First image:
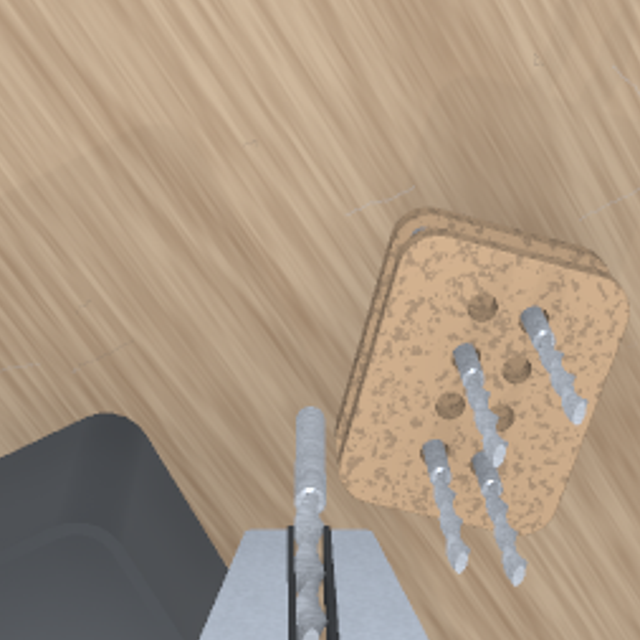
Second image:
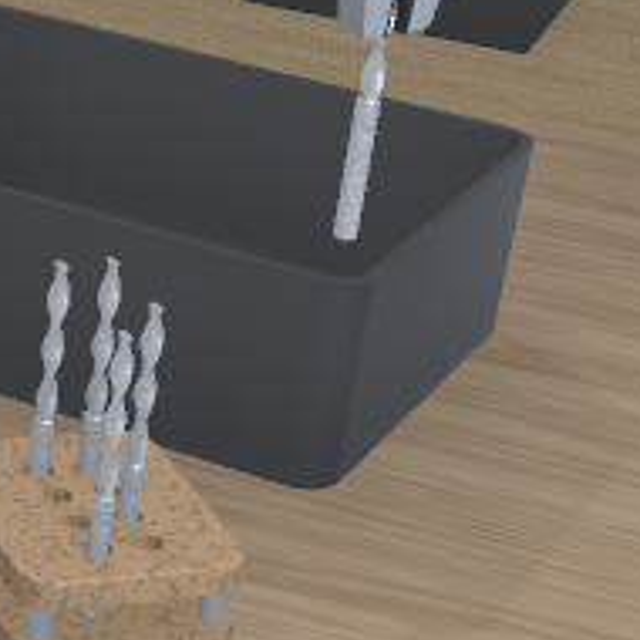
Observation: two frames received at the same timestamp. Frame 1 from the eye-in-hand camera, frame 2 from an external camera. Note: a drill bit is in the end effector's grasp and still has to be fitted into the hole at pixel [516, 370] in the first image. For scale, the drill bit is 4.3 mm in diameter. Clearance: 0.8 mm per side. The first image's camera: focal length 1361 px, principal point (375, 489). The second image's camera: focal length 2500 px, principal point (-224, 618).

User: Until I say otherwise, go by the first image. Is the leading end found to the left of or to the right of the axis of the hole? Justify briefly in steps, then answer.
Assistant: Leading end at (310, 418), hole at (516, 370)
Gap along the axis ≈ 58.1 mm
Pushed straight in, it lands at (303, 293)
Its miss has a component of 187.9 px to the left
Scale that way ≈ 5.18 px/mm
Offset = 187.9 / 5.18 = 36.3 mm
Answer: Left
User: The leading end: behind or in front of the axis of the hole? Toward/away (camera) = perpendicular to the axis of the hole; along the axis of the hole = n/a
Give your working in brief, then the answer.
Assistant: The first image: leading end at (310, 418), hole at (516, 370)
The second image: leading end at (344, 237), hole at (77, 520)
Let g be the gap along the axis, d the offset away from the first image's camera, and s the offset to the right in the first image
s ≈ -36.3 mm
In the first image it looks -5.6 mm out along the axis: 0.41 g + 0.9 d + 0.15 s = -5.6
In the second image it looks 58.0 mm out along the axis: 0.88 g + 0.27 d - 0.39 s = 58.0
Solving: g = 58.0 mm, d = -26.6 mm
Answer: In front
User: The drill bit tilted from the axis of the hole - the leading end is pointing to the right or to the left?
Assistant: Right
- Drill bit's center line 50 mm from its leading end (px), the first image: (310, 598)
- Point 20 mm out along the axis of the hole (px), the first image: (533, 410)
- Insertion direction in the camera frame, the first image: [-0.06, -0.45, 0.89]
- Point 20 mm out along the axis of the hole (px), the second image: (88, 429)
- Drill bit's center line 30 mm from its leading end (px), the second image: (372, 79)
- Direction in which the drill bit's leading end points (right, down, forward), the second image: [-0.05, 0.87, 0.49]
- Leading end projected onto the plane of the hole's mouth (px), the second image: (295, 511)
